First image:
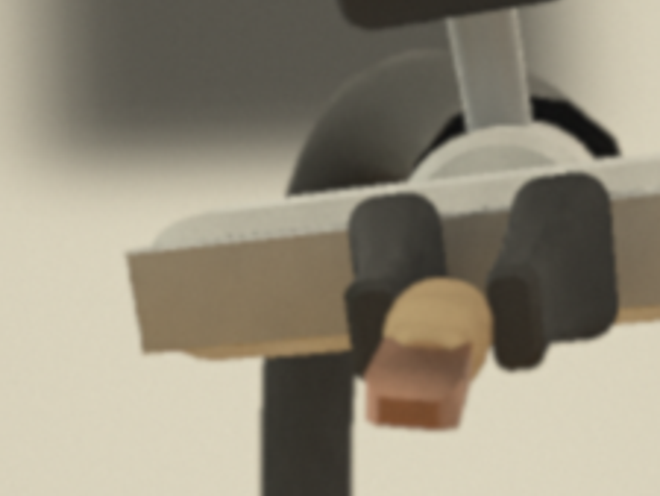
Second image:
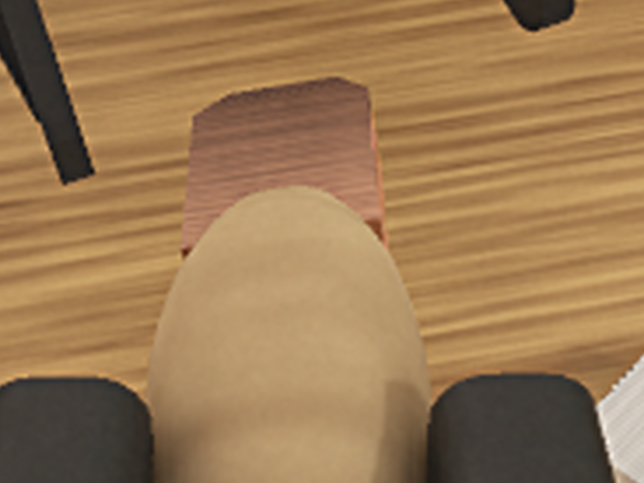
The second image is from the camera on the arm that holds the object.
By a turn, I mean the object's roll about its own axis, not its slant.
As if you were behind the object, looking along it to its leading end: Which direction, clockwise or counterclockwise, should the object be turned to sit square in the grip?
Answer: Clockwise
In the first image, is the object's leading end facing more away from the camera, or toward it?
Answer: Toward
